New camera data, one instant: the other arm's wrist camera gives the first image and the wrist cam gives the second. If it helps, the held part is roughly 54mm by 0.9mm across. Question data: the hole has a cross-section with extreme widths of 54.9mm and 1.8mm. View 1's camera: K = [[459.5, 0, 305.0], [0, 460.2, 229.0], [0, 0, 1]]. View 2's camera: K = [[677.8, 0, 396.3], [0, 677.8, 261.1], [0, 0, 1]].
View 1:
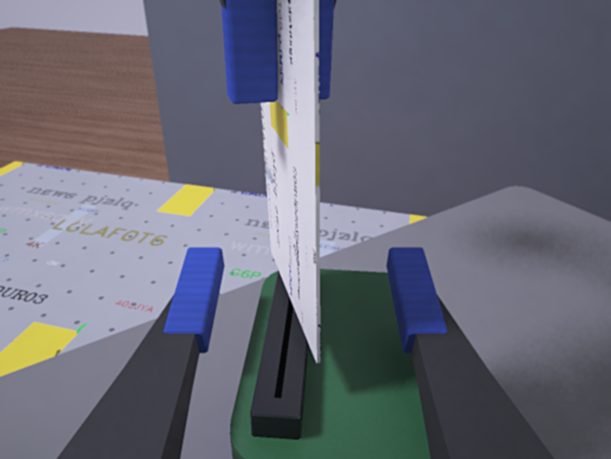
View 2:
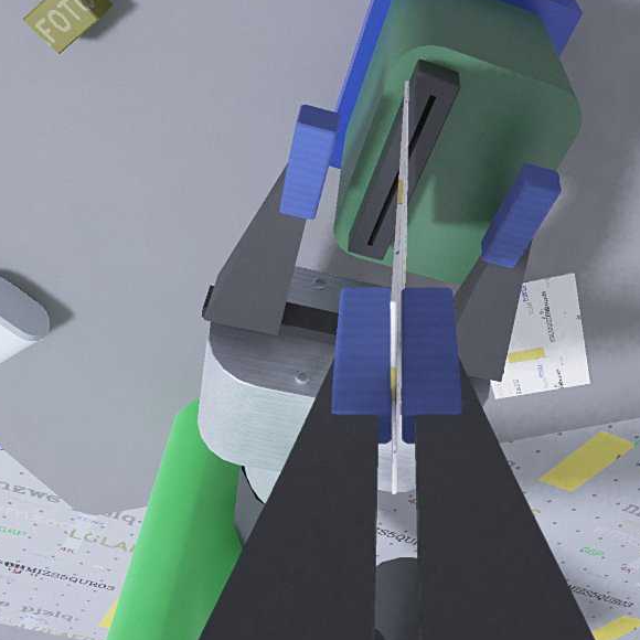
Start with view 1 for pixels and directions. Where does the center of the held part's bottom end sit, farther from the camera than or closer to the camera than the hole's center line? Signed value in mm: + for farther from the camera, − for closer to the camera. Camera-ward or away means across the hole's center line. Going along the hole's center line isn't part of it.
5.1
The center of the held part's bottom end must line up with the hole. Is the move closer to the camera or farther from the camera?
closer
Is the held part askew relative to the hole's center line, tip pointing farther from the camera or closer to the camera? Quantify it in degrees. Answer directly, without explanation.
closer, 1°
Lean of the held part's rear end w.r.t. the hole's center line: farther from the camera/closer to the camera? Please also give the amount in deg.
farther, 1°
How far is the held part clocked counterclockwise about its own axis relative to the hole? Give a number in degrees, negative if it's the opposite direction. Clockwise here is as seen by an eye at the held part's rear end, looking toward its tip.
20
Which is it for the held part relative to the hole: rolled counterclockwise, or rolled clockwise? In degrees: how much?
counterclockwise, 20°
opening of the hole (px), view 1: [288, 320]
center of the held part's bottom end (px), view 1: [291, 298]
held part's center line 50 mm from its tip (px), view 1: [284, 136]
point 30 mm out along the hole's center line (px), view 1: [288, 233]
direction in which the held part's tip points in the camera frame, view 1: [0.02, 0.86, 0.50]
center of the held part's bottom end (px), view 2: [406, 170]
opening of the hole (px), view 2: [398, 176]
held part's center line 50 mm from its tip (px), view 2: [400, 285]
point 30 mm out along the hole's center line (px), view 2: [398, 240]
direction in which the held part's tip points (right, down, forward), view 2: [0.04, -0.62, 0.78]
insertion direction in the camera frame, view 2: [0.01, -0.65, 0.76]
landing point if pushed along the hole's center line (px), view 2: [406, 163]
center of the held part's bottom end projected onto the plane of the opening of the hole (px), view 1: [291, 308]
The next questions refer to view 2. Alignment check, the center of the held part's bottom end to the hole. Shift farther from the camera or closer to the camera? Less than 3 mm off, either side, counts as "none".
farther
